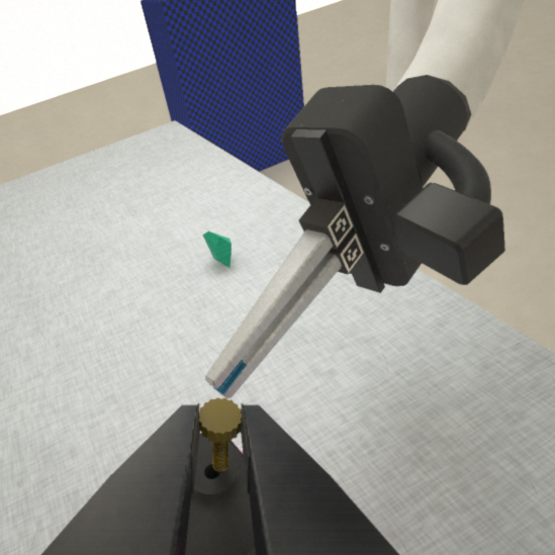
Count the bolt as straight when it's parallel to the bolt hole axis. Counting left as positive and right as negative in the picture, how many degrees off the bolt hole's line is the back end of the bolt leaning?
-10.5°
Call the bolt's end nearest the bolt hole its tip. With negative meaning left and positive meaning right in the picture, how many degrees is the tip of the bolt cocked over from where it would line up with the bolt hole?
-10.5°
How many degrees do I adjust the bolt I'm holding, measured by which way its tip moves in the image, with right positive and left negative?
10.5°
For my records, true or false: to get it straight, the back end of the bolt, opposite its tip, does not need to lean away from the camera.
False
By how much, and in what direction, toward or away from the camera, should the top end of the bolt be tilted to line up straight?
4.8° away from the camera
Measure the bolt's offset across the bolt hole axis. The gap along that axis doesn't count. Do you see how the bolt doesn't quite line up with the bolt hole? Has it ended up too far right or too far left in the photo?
It's ended up too far right.
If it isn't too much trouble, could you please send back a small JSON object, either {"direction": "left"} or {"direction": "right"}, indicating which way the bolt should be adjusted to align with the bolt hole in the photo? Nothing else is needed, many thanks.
{"direction": "left"}
